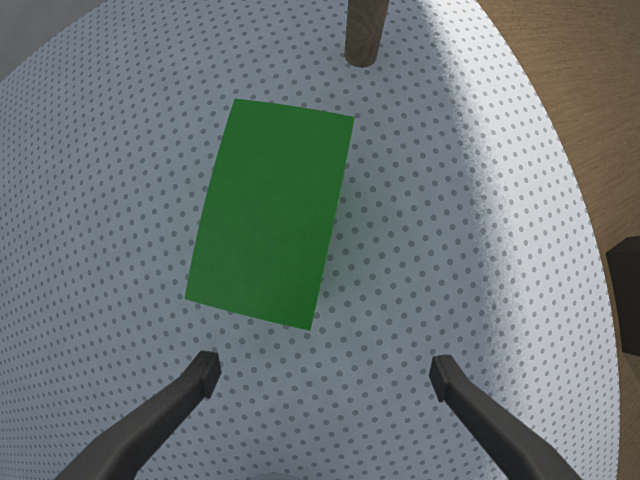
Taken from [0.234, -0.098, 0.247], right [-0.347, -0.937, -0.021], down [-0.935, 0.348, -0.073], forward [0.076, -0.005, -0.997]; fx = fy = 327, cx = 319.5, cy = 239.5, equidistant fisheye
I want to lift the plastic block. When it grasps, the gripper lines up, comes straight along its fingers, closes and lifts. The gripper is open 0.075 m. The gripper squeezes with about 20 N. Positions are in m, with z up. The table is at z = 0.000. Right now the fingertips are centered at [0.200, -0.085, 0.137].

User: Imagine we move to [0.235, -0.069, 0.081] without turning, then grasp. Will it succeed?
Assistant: No.

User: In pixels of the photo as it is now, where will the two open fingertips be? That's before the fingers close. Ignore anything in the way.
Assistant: [204, 279] and [346, 283]

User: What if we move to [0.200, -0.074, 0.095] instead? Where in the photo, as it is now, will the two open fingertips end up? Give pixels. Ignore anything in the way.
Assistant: [227, 344] and [382, 348]

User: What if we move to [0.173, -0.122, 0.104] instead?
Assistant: [341, 369] and [493, 361]

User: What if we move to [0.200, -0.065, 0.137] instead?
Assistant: [174, 375] and [377, 387]

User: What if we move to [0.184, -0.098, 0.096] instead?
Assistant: [284, 361] and [438, 359]
